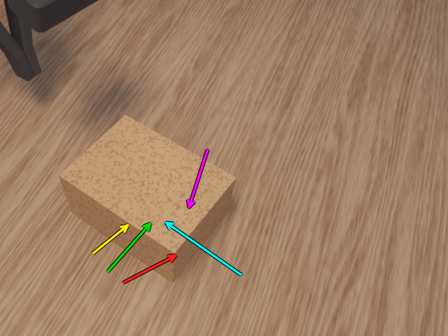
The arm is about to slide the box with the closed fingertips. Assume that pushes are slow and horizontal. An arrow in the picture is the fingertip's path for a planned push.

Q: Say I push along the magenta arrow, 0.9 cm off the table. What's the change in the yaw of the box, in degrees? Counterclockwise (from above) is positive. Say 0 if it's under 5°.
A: -15
